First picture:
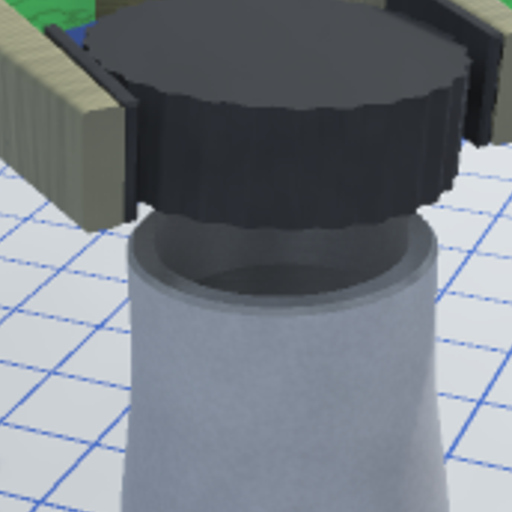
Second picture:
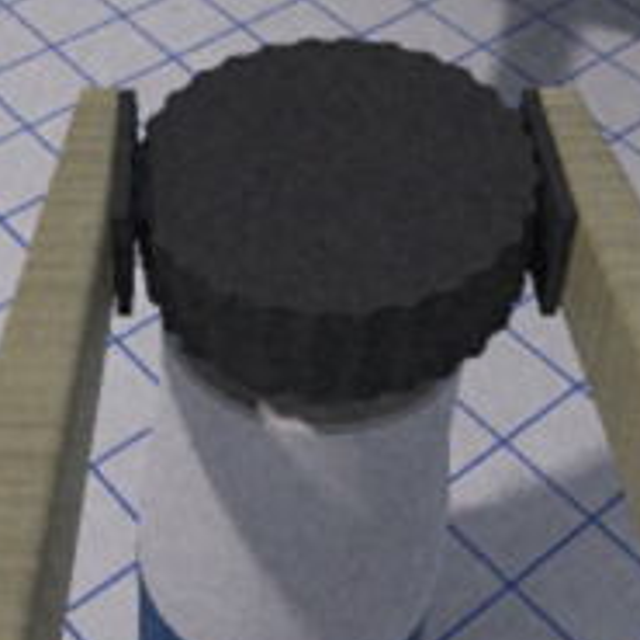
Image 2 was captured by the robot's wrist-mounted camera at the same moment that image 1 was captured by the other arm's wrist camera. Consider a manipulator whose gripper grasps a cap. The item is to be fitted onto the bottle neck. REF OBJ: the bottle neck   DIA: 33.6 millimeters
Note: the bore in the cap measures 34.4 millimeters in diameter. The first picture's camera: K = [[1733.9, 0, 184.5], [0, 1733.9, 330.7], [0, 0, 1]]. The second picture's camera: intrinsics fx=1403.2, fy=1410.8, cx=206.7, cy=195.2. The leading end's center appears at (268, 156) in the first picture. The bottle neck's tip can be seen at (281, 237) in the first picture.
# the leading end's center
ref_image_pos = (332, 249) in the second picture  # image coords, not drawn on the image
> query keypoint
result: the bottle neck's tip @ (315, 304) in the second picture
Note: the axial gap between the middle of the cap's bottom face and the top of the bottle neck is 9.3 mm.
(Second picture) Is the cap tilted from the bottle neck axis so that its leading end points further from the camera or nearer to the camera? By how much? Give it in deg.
1 degree further

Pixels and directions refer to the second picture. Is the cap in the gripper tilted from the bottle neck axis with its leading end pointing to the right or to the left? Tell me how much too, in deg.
5 degrees right

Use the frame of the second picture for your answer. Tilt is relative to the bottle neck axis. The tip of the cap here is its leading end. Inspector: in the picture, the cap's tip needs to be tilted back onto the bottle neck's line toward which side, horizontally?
Left

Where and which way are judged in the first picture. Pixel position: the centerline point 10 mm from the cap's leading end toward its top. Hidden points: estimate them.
(274, 65)

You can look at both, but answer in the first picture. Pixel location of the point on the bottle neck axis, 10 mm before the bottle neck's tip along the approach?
(280, 151)

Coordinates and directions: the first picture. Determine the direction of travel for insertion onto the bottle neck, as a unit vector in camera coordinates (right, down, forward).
[0.04, 0.88, 0.48]

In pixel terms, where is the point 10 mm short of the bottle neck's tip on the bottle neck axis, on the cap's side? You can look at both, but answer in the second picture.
(322, 238)

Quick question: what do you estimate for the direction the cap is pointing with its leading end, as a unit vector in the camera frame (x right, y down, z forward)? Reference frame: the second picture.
[0.06, 0.72, 0.69]

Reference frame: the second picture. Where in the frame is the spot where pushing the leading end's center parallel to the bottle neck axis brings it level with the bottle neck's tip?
(324, 309)

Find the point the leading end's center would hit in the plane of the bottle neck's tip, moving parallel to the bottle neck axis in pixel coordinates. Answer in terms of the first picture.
(269, 236)
